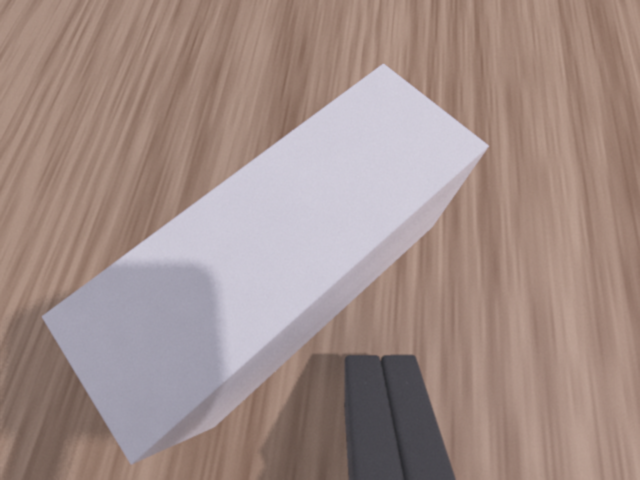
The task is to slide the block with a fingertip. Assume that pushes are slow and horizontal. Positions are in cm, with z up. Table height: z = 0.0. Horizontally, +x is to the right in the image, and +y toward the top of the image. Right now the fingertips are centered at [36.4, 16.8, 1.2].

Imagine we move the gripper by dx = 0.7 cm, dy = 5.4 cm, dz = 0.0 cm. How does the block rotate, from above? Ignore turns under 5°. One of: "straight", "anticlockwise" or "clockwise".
anticlockwise
